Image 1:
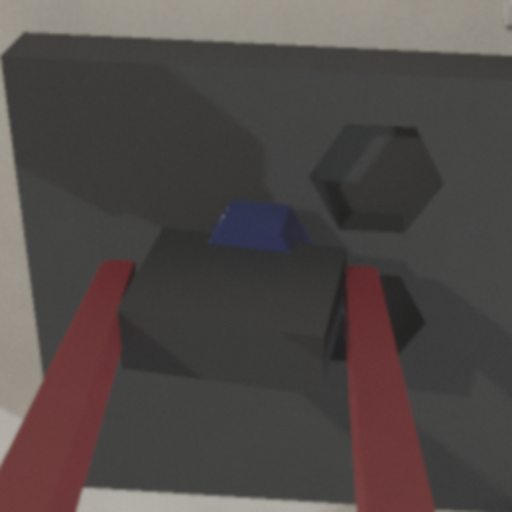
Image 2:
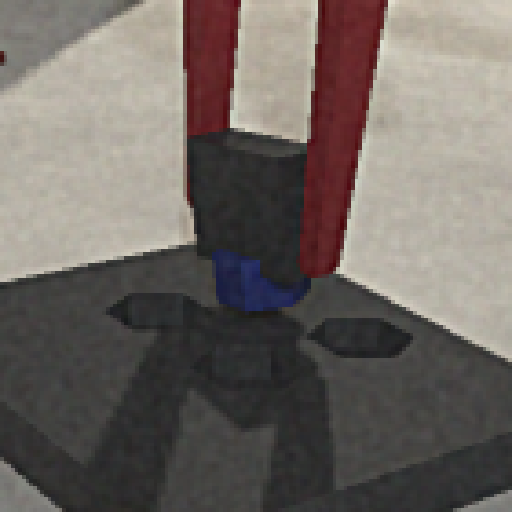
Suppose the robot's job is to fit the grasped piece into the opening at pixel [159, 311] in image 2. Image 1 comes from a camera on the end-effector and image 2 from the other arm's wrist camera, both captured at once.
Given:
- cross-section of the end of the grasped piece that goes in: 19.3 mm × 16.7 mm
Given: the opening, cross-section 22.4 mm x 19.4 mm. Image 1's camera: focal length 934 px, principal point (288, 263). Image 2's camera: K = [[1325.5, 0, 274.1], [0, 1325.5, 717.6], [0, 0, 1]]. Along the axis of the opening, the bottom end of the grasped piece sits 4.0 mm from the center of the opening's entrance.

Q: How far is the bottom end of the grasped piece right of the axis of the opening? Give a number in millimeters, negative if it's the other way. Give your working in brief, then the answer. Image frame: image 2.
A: Tip at (264, 297), opening at (159, 311)
Gap along the axis ≈ 4.0 mm
Pushed straight in, it lands at (263, 316)
Its miss has a component of 104.1 px right
Scale that way ≈ 4.89 px/mm
Offset = 104.1 / 4.89 = 21.3 mm
Final answer: +21.3

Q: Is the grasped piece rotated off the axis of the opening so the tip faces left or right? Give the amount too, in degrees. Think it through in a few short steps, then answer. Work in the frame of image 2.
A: Tip at (264, 297)
20 mm back along its center line: (256, 194)
If it were straight, that would be at (269, 196)
The difference has a component of 12.5 px left
At about 5.15 px/mm, that's 12.5 / 5.15 = 2.4 mm
Its back end leans asin(2.4 / 20) = 7° that way, so its tip points right
Final answer: right, 7°

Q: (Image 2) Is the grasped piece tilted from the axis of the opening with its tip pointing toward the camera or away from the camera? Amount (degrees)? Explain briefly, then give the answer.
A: If it were straight, the grasped piece would be seen about 69° from end-on
It's seen about 73° from end-on
Its back end leans 73 - 69 = 4° away from the camera, so its tip points toward the camera
Final answer: toward, 4°
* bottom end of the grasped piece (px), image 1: (262, 243)
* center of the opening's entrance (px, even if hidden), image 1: (193, 309)
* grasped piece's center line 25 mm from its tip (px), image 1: (226, 333)
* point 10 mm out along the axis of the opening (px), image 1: (185, 342)
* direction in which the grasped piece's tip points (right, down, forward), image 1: [0.19, -0.55, 0.81]
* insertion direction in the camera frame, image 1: [0.06, -0.51, 0.86]
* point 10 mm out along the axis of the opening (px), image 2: (159, 263)
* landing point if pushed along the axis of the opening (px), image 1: (264, 231)

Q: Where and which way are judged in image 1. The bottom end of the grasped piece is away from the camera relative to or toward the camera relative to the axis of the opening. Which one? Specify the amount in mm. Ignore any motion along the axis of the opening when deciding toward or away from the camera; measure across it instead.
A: toward, 19.1 mm
